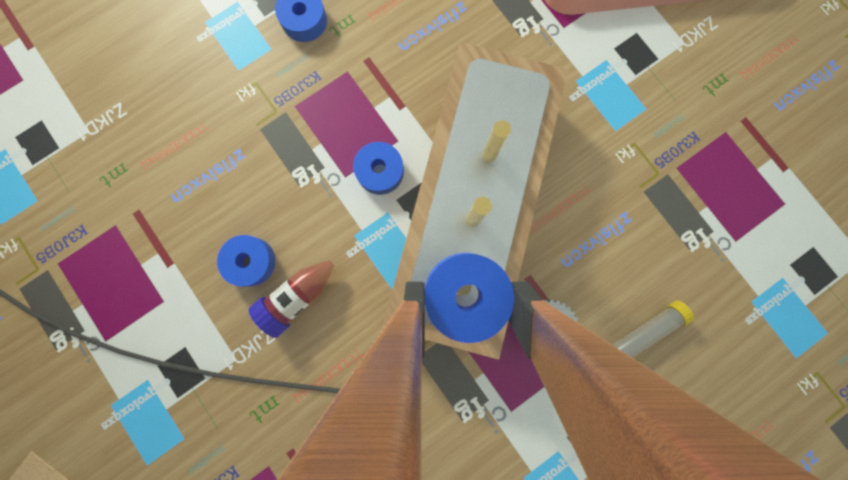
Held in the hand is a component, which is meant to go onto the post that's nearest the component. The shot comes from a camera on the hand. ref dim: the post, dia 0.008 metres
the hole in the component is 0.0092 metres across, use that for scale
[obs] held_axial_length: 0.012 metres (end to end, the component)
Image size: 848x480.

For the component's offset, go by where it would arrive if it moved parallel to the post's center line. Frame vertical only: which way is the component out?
Toward the bottom
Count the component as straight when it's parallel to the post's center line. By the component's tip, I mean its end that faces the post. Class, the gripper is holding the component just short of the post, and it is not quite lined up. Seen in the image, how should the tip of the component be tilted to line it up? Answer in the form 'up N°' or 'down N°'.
down 7°
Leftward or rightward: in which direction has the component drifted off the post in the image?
Leftward
